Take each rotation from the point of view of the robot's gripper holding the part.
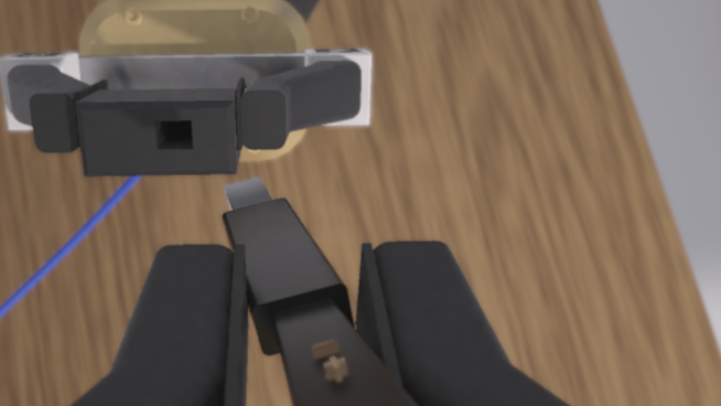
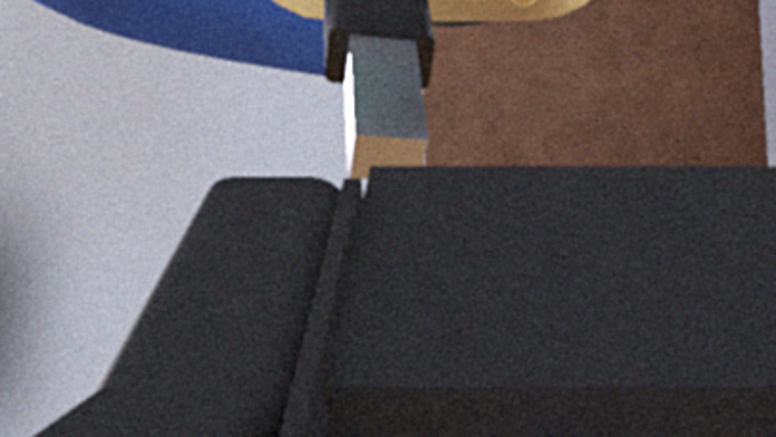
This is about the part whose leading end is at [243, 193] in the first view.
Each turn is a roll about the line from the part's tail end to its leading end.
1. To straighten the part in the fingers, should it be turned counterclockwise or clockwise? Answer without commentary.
clockwise
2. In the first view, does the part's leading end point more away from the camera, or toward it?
away
